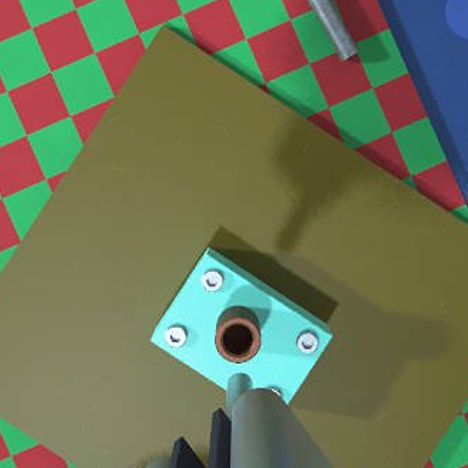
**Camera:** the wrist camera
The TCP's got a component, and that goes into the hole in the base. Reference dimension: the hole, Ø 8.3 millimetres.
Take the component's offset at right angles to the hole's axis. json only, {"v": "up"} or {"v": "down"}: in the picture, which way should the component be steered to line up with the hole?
{"v": "up"}
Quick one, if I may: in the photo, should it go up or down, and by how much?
Up, 3.5 mm
